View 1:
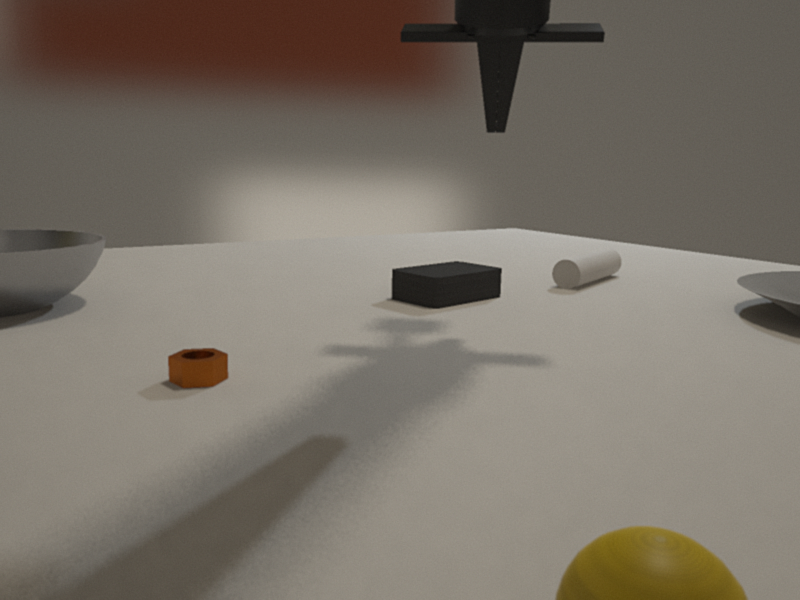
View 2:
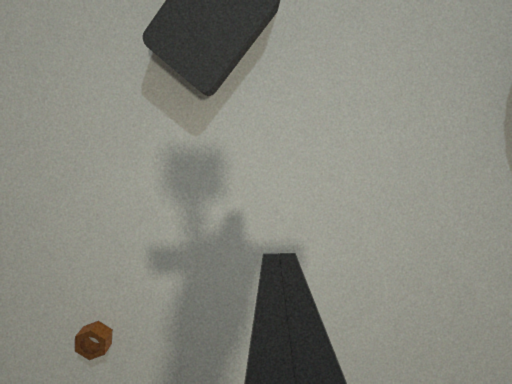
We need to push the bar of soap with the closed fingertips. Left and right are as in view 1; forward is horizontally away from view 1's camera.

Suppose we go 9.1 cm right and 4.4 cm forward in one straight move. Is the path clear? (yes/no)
yes
